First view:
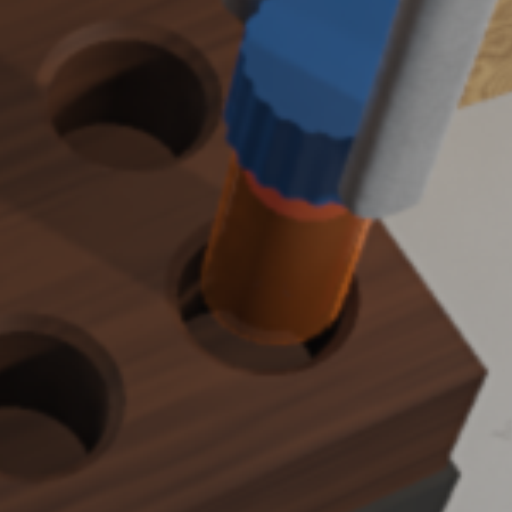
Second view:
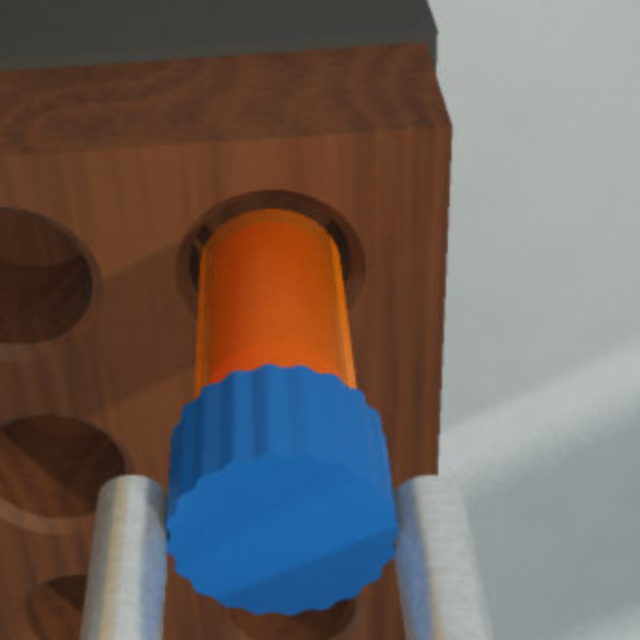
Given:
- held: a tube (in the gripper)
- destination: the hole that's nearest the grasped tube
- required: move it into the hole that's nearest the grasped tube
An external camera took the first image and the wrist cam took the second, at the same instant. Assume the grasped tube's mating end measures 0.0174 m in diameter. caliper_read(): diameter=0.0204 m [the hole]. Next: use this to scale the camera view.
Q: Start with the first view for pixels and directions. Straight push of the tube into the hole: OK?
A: Yes. It's lined up and straight, so push it straight in.
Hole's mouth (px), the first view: [262, 292]
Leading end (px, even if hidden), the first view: [270, 288]
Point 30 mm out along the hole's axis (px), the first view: [305, 148]
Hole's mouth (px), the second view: [270, 272]
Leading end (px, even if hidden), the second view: [270, 265]
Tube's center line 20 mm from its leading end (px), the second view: [274, 364]
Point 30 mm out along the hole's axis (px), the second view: [277, 432]
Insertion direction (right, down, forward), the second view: [0.00, -0.61, 0.79]
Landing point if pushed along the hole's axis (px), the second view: [269, 264]
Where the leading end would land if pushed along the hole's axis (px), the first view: [270, 288]
